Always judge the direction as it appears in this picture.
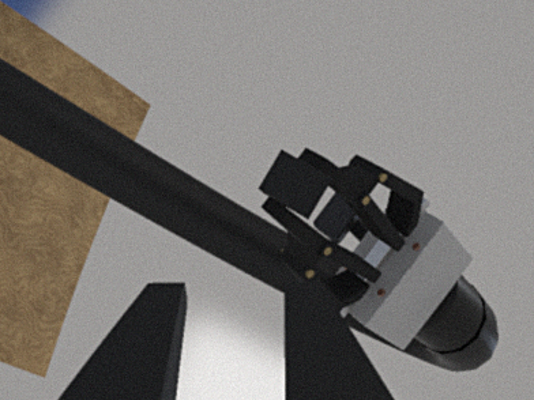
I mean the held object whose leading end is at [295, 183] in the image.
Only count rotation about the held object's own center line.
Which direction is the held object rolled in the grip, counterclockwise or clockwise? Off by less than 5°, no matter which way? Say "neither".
Counterclockwise
